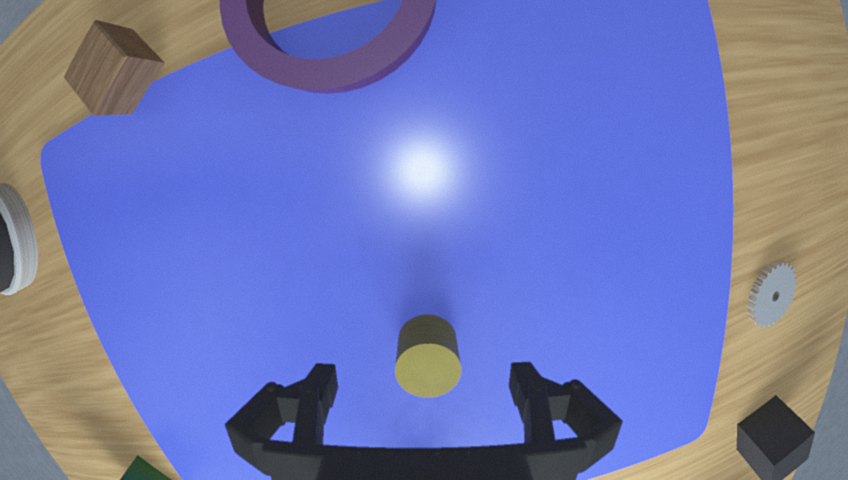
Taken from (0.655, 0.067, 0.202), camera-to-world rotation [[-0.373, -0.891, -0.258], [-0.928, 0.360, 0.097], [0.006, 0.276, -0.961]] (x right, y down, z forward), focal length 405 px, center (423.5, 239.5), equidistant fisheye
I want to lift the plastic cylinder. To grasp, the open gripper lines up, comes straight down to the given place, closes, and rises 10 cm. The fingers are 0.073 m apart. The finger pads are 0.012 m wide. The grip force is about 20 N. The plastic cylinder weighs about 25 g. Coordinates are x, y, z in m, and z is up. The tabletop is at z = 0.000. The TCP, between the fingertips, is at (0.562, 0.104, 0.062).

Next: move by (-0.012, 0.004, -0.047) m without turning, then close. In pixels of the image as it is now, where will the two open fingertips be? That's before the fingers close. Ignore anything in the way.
(356, 345) and (492, 344)

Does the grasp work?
Yes
